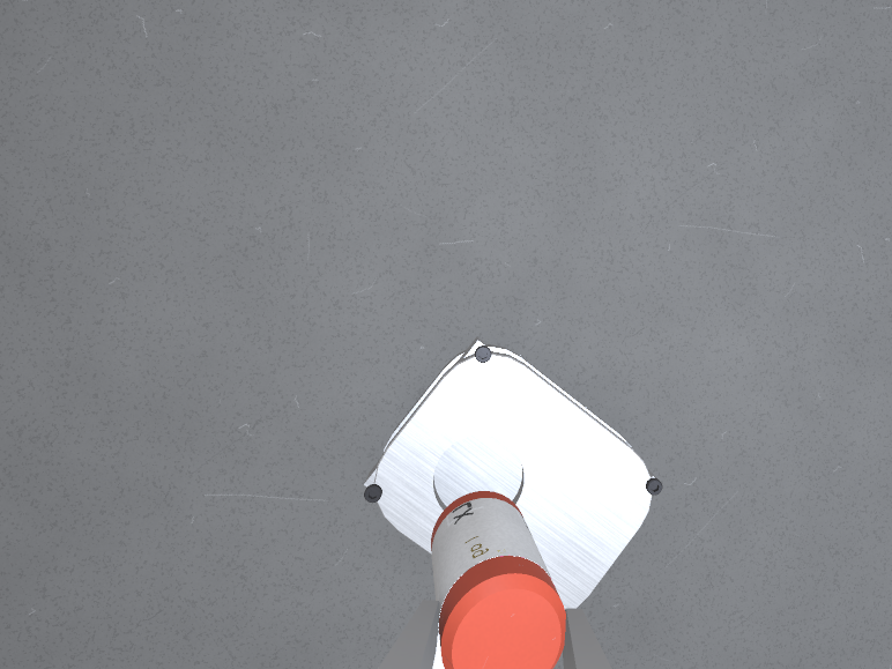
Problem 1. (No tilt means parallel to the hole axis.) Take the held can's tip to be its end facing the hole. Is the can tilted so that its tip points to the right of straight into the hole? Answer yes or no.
no
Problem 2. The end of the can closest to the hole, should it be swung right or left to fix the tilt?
It should be swung right.
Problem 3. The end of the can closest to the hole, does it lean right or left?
It leans left.
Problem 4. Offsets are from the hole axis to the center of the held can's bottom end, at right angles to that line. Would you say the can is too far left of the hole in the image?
Yes
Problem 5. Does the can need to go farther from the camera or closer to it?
Closer to the camera, by 6.3 mm.
